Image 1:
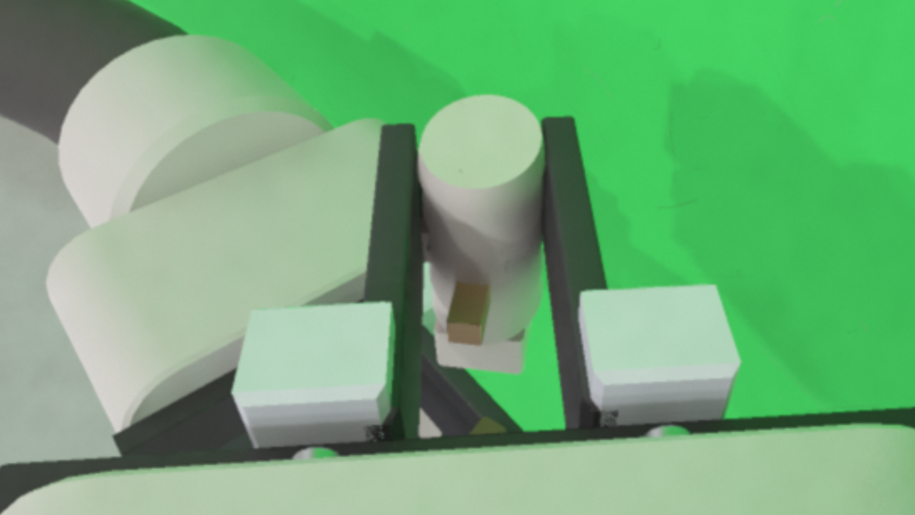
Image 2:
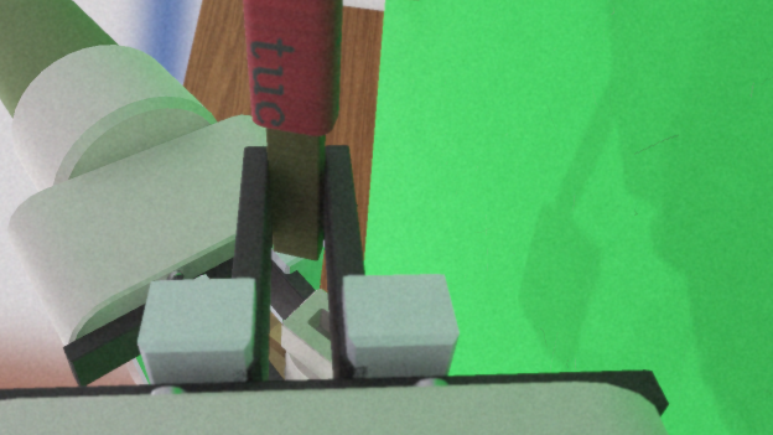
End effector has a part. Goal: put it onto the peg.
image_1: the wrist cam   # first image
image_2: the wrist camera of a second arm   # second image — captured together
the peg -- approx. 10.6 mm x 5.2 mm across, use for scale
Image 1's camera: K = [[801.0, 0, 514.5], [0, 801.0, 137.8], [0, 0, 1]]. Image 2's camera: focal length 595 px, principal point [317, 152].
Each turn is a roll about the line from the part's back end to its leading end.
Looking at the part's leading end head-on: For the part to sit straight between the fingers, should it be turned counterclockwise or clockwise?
clockwise
